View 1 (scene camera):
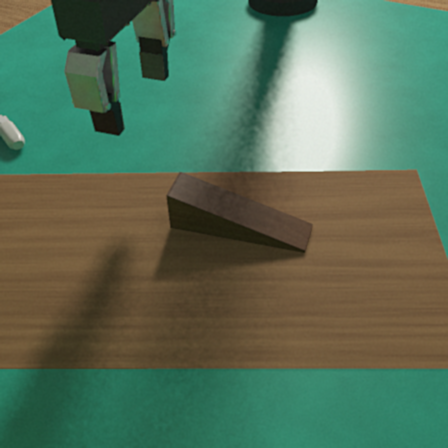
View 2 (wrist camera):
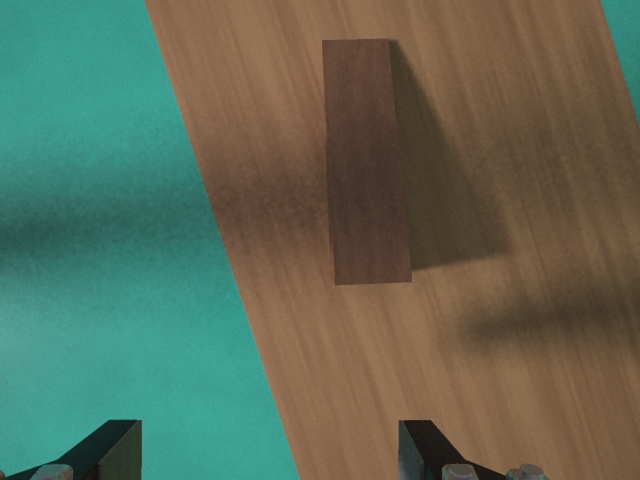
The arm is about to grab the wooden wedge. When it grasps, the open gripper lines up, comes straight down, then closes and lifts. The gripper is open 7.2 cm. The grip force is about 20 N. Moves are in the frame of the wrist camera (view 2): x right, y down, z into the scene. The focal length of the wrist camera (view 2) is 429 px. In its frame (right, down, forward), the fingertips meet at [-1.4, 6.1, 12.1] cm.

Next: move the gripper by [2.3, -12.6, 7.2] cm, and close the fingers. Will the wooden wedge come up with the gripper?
Yes.
